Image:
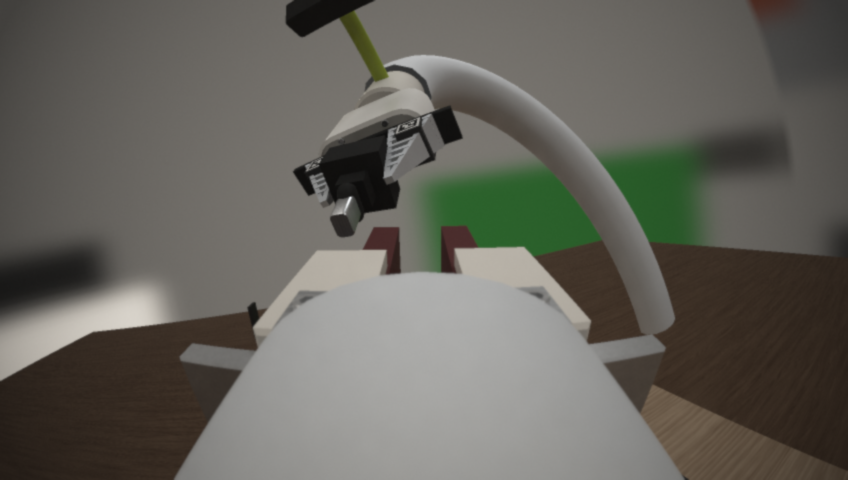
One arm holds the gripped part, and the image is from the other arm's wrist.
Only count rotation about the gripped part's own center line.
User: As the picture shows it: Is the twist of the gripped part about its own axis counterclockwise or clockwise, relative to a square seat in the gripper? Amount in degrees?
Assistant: Clockwise, 10°
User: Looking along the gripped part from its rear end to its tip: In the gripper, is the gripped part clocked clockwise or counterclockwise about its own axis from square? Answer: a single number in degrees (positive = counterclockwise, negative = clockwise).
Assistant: 10
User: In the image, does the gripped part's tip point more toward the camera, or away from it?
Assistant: Toward
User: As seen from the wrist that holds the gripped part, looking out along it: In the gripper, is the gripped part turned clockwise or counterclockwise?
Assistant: Counterclockwise
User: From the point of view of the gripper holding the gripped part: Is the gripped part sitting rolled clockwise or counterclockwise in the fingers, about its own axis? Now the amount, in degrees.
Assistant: Counterclockwise, 10°
